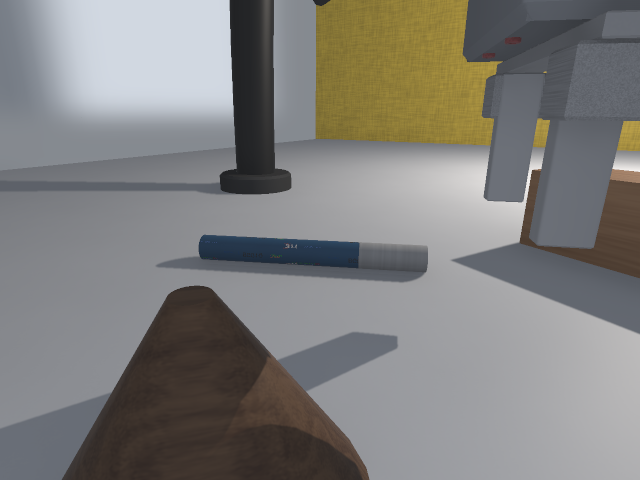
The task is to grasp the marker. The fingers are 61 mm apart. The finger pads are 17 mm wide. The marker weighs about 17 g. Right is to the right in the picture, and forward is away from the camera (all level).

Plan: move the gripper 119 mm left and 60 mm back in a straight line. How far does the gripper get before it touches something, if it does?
About 101 mm
